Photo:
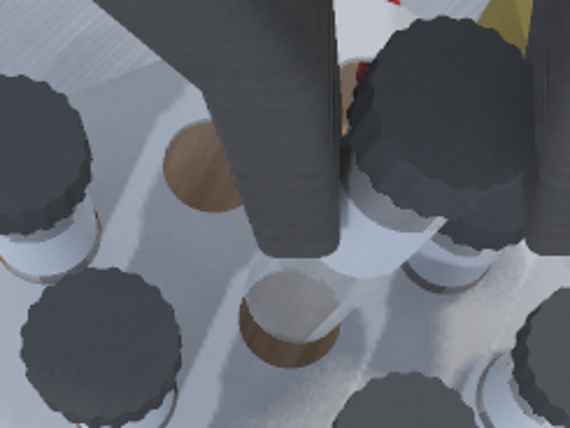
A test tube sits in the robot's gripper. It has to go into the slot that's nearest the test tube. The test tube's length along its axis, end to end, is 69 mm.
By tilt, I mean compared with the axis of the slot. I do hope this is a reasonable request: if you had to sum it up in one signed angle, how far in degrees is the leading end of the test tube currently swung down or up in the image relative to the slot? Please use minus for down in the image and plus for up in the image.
-3°
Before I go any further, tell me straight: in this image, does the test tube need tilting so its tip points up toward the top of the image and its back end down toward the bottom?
Yes
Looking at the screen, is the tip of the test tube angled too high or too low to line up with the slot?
Too low
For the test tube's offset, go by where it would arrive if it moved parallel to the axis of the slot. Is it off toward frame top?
Yes
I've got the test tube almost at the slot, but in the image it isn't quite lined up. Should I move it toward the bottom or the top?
bottom
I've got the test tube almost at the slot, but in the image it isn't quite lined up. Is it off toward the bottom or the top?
top
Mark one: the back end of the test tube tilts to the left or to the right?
right
